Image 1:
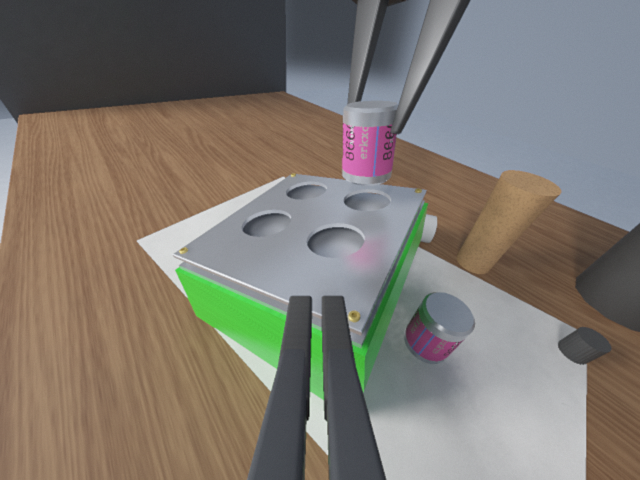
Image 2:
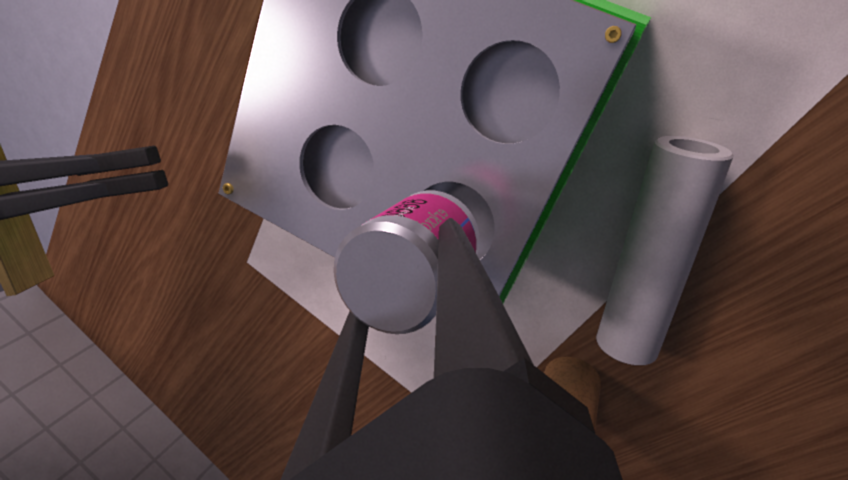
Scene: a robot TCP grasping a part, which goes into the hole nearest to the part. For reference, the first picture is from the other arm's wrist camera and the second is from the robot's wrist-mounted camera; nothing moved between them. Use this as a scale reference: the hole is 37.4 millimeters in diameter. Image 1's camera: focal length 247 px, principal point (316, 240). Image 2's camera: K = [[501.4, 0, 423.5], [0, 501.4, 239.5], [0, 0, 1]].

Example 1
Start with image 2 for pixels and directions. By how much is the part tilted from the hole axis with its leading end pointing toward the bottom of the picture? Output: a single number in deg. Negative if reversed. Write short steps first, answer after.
Leading end at (435, 235)
30 mm back along its center line: (406, 261)
If it were straight, that would be at (405, 257)
The difference has a component of 4.2 px toward the bottom of the picture
At about 2.91 px/mm, that's 4.2 / 2.91 = 1.4 mm
Its rear end leans asin(1.4 / 30) = 3° that way, so its leading end points toward the top of the picture
So: -3
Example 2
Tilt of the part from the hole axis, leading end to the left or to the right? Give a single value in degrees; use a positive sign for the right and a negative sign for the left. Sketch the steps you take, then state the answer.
Leading end at (435, 235)
30 mm back along its center line: (406, 261)
If it were straight, that would be at (405, 257)
The difference has a component of 1.0 px to the right
At about 2.85 px/mm, that's 1.0 / 2.85 = 0.4 mm
Its rear end leans asin(0.4 / 30) = 1° that way, so its leading end points to the left
So: -1
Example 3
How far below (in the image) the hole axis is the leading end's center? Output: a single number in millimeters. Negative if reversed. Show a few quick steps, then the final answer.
Leading end at (435, 235), hole at (450, 226)
Gap along the axis ≈ 19.1 mm
Pushed straight in, it lands at (449, 224)
Its miss has a component of 1.4 px toward the top of the picture
Scale that way ≈ 2.33 px/mm
Offset = 1.4 / 2.33 = 0.6 mm
So: -0.6
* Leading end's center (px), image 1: (366, 176)
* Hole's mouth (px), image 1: (366, 199)
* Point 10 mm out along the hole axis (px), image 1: (367, 187)
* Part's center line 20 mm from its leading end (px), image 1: (368, 149)
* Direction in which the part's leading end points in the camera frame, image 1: [0.05, 0.81, 0.59]
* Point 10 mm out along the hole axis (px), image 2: (443, 231)
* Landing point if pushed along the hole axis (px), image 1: (366, 199)
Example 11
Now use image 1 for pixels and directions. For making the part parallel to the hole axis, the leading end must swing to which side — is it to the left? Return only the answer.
No
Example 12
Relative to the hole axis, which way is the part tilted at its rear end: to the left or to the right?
Right
